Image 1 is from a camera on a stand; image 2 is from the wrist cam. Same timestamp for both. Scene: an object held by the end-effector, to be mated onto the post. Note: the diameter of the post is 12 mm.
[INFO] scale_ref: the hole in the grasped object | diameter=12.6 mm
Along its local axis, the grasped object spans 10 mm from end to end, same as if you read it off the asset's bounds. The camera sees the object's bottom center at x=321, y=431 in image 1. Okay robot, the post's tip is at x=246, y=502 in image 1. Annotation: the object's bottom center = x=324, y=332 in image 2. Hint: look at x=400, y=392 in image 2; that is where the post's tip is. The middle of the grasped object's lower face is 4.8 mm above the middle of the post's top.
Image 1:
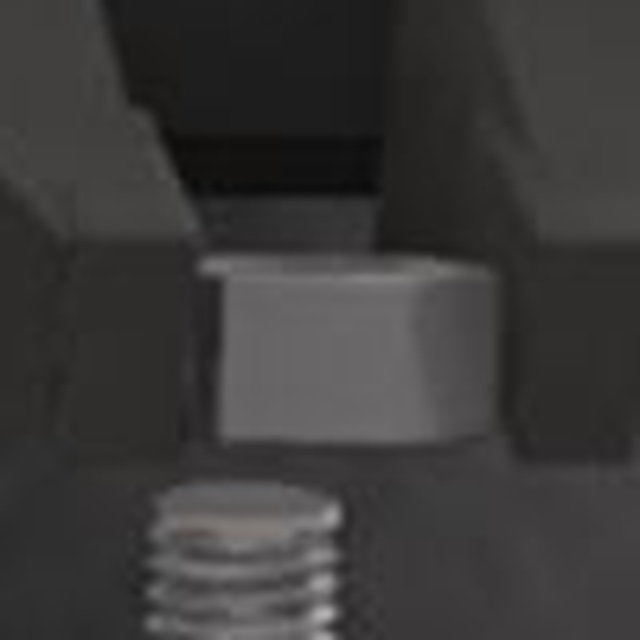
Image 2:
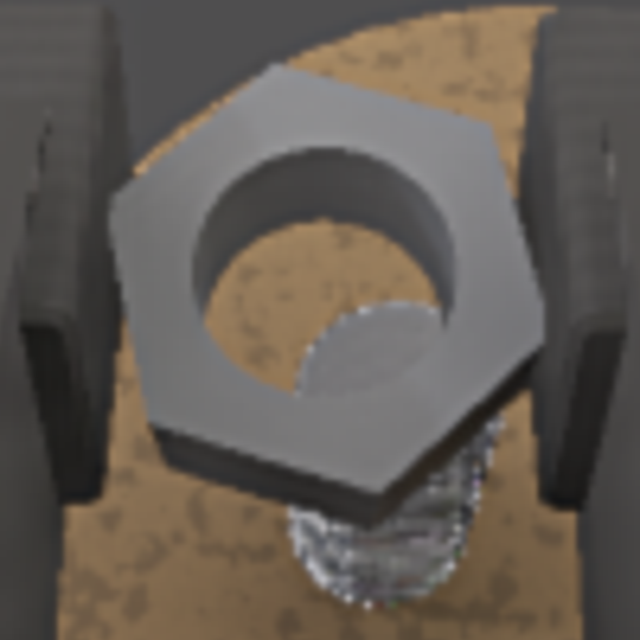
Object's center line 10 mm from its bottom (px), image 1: x=326, y=271
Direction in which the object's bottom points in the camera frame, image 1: [-0.03, 1.00, -0.02]
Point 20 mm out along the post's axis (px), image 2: x=427, y=216
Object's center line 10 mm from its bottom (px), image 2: x=324, y=270
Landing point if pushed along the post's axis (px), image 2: x=322, y=369
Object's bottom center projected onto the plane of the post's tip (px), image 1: x=318, y=506

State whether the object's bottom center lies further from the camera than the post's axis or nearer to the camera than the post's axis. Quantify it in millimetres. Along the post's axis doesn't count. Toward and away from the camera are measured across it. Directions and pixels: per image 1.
0 mm

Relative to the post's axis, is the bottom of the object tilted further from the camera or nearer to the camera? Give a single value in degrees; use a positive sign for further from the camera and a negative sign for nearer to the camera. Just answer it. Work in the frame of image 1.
-8

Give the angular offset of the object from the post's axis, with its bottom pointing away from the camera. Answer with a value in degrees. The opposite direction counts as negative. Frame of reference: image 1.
-8

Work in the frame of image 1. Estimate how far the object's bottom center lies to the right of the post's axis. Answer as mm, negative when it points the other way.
5

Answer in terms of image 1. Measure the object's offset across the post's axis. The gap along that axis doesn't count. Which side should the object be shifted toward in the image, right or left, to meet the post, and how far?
Left, 5 mm

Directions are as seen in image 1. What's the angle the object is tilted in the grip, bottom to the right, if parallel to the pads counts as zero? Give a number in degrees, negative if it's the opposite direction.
0
